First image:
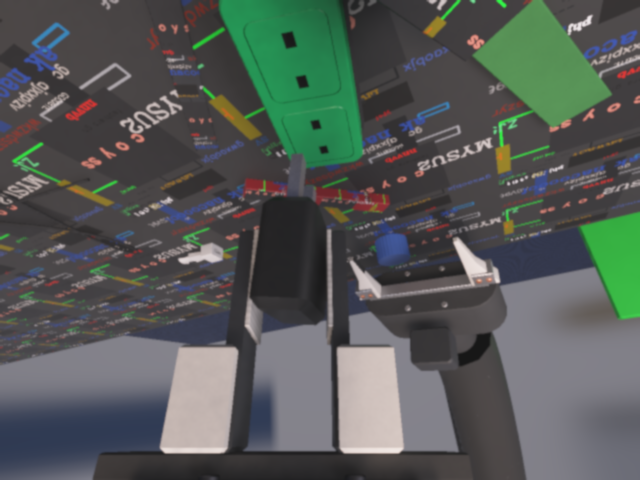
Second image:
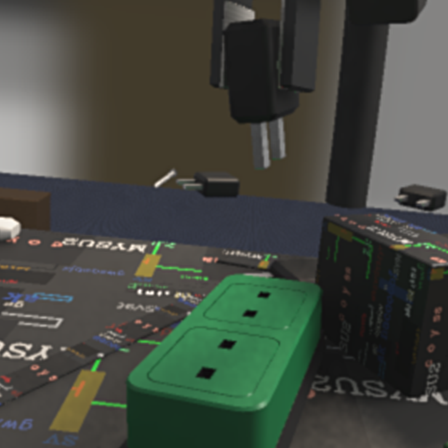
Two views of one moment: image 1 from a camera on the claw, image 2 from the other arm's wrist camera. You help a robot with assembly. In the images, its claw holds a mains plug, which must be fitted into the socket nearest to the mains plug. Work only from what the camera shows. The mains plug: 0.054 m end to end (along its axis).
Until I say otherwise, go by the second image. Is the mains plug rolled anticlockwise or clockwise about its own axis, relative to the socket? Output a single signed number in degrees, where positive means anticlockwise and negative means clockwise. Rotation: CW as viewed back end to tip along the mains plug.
-3
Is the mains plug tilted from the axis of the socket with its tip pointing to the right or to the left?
right
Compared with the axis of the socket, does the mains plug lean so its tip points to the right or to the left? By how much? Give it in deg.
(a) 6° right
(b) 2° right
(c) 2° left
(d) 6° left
a
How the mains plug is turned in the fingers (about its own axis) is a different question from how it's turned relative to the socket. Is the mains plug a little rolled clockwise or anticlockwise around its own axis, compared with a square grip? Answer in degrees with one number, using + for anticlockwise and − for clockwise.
9
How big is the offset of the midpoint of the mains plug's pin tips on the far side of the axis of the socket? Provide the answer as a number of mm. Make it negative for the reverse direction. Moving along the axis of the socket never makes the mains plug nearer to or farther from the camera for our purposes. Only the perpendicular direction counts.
-2
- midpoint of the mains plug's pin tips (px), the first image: (305, 174)
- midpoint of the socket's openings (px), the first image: (296, 62)
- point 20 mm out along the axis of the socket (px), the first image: (295, 96)
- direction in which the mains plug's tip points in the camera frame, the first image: [0.08, -0.93, 0.35]
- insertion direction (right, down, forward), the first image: [-0.01, -0.91, 0.41]
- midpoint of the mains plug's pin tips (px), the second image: (270, 163)
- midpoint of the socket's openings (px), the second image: (257, 303)
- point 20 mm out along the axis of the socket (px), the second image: (258, 257)
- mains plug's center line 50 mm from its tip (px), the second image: (260, 32)
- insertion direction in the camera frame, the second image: [-0.01, 0.98, 0.20]
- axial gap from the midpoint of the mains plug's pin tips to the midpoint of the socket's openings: 59 mm
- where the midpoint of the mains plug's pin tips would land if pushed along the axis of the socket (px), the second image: (266, 306)
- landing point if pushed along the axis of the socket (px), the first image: (305, 62)
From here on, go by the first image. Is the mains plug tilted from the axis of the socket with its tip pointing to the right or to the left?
right
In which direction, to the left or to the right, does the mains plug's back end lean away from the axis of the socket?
left
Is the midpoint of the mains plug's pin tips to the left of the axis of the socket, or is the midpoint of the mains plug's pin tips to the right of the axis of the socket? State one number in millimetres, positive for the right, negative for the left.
4
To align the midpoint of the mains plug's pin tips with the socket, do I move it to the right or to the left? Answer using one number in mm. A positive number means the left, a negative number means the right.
4
